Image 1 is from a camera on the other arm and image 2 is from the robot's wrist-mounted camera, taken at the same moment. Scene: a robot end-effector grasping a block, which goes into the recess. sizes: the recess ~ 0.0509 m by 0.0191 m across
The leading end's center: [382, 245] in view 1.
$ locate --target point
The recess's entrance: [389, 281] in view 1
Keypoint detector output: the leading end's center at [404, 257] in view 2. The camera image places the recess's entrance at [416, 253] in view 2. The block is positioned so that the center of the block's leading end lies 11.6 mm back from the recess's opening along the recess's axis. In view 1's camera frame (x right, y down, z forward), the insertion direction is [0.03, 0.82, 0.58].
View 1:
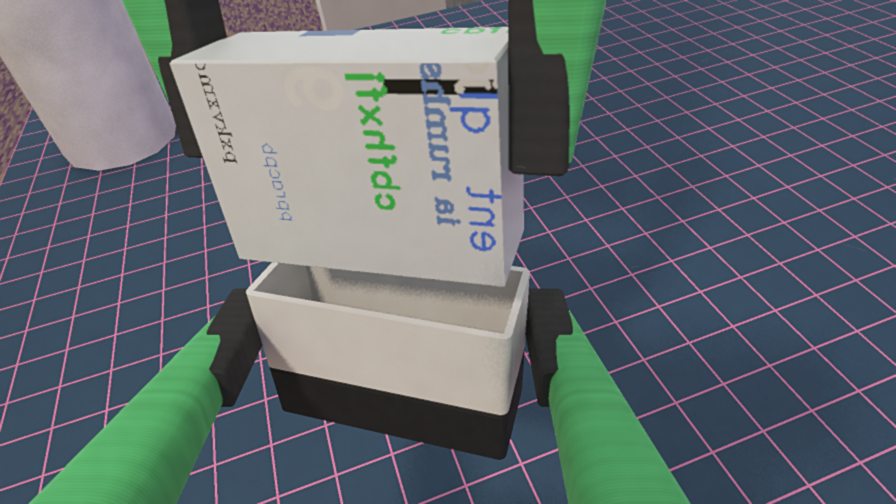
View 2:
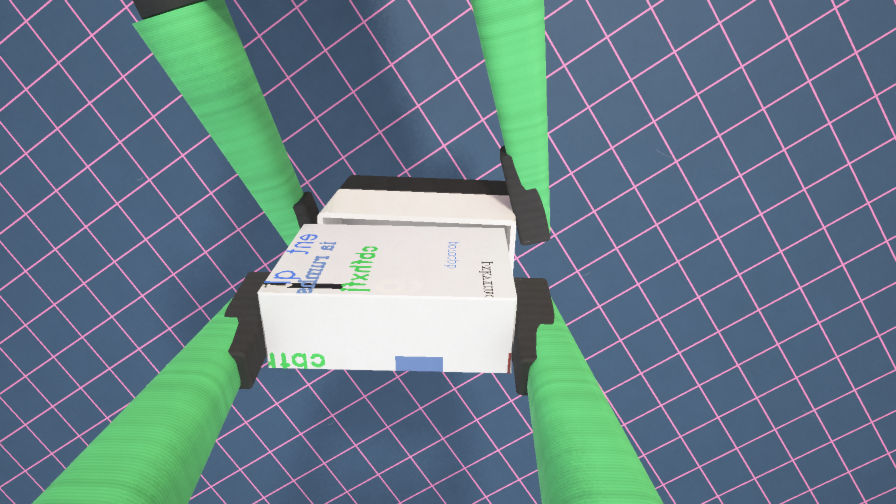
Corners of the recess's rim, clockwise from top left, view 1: [299, 239], [522, 271], [504, 333], [253, 290]
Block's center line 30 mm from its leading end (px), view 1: [352, 82]
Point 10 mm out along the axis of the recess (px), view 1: [384, 239]
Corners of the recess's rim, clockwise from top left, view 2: [322, 217], [510, 225], [506, 288], [327, 279]
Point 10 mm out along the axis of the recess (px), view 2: [411, 269]
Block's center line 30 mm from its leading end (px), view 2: [391, 319]
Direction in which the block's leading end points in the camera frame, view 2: [0.01, -0.43, 0.91]
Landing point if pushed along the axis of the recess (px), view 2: [411, 239]
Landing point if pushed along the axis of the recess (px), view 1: [388, 294]
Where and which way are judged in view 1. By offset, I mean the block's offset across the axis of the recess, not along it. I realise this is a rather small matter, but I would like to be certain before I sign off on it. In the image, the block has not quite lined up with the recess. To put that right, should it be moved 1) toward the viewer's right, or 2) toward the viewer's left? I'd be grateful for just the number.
1
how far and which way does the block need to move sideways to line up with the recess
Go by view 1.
0.6 mm right
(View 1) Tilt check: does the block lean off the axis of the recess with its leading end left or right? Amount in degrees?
Right, 3 degrees
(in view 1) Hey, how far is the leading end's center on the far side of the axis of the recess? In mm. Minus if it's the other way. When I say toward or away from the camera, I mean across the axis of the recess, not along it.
-4.4
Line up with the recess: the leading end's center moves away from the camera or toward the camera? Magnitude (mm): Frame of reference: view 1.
Away, 4.4 mm
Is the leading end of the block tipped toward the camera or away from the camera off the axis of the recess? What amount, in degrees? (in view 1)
Toward, 1 degree
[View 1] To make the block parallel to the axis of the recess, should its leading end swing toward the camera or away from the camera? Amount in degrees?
Away, 1 degree
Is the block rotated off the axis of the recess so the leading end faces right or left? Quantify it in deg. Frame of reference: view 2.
Left, 3 degrees
